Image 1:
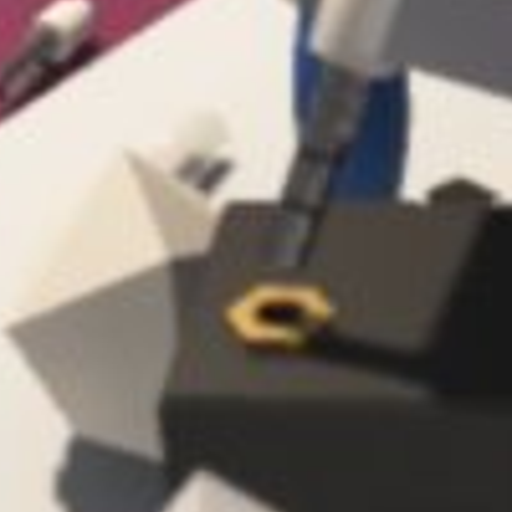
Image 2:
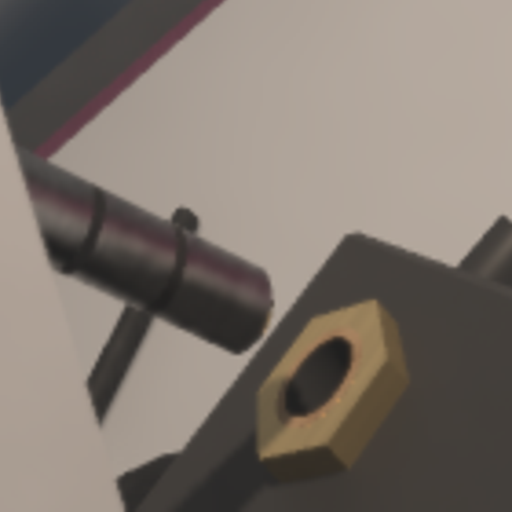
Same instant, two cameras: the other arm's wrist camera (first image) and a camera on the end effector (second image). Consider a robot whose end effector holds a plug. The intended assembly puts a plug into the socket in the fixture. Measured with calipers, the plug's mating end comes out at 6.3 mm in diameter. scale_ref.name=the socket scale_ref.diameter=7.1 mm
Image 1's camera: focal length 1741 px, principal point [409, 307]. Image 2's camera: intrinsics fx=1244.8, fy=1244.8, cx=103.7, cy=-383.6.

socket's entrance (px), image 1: [279, 312]
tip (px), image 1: [280, 264]
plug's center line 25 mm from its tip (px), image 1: [340, 92]
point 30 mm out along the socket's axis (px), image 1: [263, 110]
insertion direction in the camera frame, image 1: [0.03, 0.84, 0.54]
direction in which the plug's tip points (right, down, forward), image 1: [-0.33, 0.86, 0.39]
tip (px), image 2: [254, 313]
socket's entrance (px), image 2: [319, 376]
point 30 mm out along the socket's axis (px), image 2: [60, 85]
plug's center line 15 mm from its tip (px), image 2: [96, 237]
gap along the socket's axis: 7.2 mm
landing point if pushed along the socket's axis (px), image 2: [317, 384]
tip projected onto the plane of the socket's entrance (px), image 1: [284, 310]
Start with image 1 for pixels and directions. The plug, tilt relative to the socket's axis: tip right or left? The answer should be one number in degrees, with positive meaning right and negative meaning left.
-22
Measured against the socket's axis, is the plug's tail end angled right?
yes
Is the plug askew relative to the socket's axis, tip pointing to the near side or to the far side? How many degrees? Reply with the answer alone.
near side, 6°
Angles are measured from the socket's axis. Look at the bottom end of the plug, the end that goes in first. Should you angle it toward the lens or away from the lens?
away
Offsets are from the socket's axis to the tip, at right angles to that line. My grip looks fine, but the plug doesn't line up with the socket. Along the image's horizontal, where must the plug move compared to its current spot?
To the left of it.
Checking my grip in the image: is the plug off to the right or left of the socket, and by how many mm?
Right, 0.6 mm
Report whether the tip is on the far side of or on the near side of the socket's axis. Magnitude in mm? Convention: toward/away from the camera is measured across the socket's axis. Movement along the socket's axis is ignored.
far side, 0.4 mm
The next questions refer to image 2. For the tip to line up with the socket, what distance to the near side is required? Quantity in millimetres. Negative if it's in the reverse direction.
-0.6
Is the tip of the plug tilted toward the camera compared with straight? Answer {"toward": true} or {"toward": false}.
{"toward": false}
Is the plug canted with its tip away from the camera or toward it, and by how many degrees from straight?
Tip away from the camera, 13°
